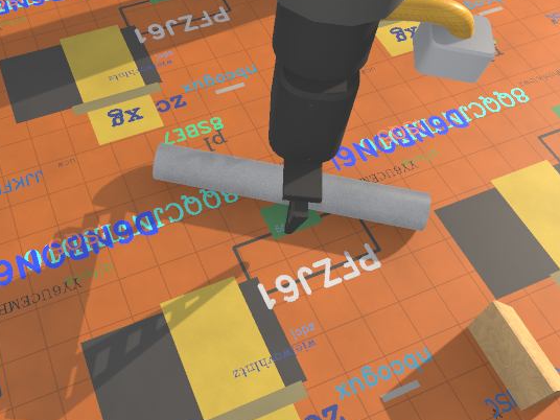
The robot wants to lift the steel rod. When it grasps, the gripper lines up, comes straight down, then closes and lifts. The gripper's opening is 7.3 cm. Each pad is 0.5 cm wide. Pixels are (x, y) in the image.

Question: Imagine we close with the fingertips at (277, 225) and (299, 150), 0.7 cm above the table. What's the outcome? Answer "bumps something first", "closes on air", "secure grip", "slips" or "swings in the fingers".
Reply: secure grip
